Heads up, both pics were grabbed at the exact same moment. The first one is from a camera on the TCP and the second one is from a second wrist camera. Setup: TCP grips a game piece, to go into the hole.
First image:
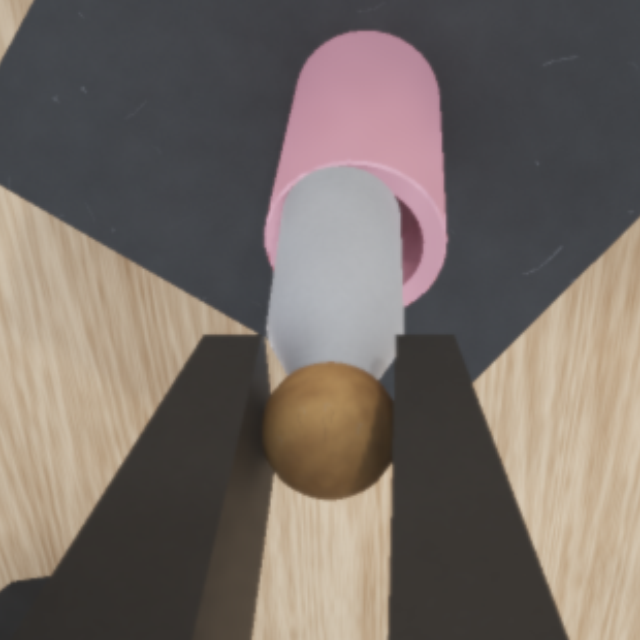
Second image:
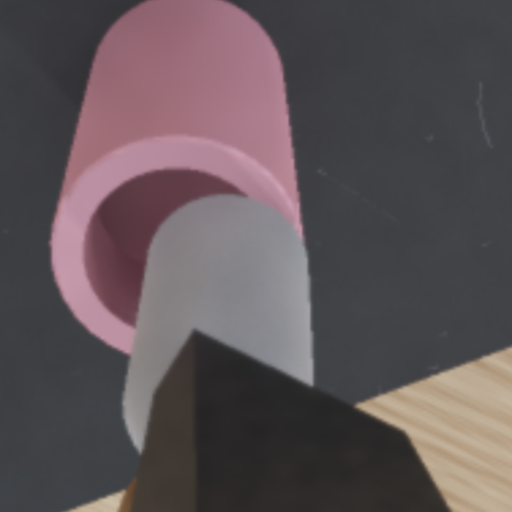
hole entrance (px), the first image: (355, 244)
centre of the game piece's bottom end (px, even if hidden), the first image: (341, 216)
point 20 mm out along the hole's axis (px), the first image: (348, 327)
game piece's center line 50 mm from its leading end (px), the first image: (328, 476)
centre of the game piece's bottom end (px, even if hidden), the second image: (227, 265)
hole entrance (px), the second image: (178, 255)
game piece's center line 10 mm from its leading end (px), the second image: (224, 315)
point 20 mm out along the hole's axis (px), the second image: (172, 358)
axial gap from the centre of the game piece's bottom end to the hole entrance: 0.6 mm
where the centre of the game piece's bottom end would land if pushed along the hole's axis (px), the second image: (227, 262)
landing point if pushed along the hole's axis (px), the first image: (341, 214)
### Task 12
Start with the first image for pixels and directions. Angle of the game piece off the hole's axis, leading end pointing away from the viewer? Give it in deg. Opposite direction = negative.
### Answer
-1
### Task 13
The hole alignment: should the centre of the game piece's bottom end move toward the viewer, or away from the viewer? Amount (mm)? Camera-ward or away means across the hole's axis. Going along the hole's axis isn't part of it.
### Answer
away, 4.5 mm
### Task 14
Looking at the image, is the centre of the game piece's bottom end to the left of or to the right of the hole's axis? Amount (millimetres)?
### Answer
left, 2.3 mm
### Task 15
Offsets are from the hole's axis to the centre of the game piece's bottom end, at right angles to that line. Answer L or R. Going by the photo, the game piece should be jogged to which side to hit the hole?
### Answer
R
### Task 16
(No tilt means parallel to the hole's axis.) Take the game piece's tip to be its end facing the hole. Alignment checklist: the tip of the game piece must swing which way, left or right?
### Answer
right
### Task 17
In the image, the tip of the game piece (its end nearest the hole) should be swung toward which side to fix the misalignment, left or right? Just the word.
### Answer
right
